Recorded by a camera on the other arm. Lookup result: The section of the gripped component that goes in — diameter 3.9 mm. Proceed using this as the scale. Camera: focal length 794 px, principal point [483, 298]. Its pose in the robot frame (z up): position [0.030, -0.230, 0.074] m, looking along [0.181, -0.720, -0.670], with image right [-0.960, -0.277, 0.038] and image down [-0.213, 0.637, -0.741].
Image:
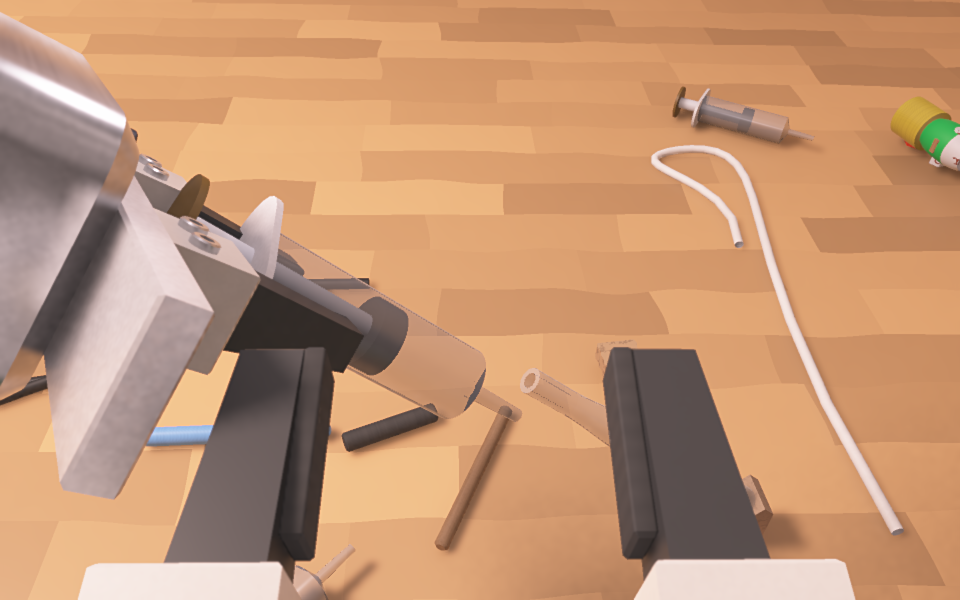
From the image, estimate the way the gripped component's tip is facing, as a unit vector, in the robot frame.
[-0.69, -0.28, -0.66]
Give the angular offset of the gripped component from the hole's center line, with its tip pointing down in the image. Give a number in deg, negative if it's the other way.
1
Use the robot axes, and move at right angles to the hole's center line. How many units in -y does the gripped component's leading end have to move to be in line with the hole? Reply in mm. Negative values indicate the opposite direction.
26.9
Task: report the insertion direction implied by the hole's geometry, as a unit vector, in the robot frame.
[-0.69, -0.29, -0.66]
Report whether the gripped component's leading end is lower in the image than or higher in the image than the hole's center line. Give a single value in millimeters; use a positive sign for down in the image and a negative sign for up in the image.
9.5
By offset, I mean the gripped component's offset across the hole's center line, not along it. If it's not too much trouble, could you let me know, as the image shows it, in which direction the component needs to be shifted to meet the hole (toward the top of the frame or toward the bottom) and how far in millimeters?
Toward the top of the frame, 9.5 mm
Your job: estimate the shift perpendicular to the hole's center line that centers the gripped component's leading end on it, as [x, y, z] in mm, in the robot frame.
[19.7, -26.9, -8.8]
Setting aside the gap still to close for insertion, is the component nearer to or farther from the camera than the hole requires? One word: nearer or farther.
nearer
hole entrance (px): [529, 380]
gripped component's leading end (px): [517, 415]
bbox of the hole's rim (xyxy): [524, 373, 535, 387]
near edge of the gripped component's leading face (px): [520, 417]
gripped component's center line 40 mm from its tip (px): [384, 341]
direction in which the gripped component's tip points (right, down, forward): [0.72, 0.46, 0.52]
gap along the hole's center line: 23.7 mm
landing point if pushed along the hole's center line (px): [583, 450]
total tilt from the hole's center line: 1°
